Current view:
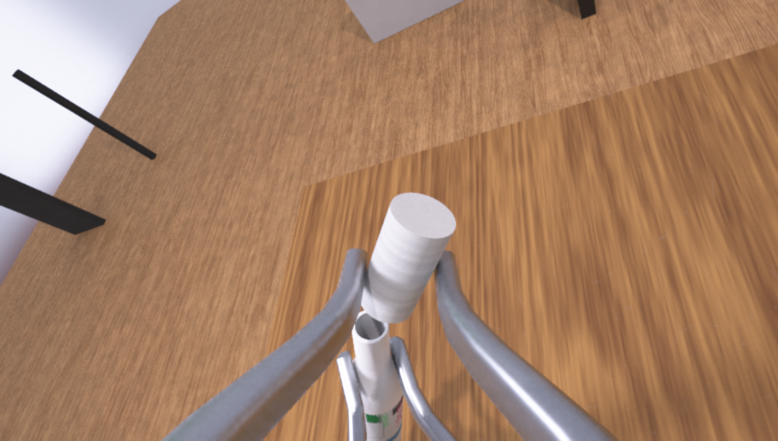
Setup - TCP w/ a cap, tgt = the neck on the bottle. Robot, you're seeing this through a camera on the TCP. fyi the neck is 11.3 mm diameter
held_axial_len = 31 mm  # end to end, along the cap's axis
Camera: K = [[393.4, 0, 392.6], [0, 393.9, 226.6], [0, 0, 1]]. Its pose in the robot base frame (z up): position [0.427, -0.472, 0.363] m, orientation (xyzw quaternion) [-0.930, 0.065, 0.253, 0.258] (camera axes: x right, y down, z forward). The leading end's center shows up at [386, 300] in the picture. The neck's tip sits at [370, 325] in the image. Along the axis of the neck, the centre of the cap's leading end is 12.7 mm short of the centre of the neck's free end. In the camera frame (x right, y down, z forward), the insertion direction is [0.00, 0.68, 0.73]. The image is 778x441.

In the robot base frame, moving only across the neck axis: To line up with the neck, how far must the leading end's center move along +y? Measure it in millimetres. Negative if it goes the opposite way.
-1
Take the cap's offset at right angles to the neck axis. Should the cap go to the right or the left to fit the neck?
It should go to the left.
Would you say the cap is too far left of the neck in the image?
No
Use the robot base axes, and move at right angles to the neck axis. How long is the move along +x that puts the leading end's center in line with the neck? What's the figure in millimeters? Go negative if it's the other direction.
-4
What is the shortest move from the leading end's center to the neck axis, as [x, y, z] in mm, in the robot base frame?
[-4.2, -0.9, 2.7]
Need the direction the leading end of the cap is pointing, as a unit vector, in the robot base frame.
[-0.69, -0.31, -0.65]
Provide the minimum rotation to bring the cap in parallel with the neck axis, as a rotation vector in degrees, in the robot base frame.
[8, -16, -1]
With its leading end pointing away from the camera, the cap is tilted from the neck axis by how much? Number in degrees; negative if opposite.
-6
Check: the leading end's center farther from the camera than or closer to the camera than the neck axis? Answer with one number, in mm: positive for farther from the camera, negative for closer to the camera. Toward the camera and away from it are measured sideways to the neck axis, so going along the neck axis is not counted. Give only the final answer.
0
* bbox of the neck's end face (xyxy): [351, 309, 389, 343]
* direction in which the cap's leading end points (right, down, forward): [-0.28, 0.73, 0.62]
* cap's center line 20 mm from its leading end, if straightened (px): [385, 254]
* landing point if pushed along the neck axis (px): [387, 323]
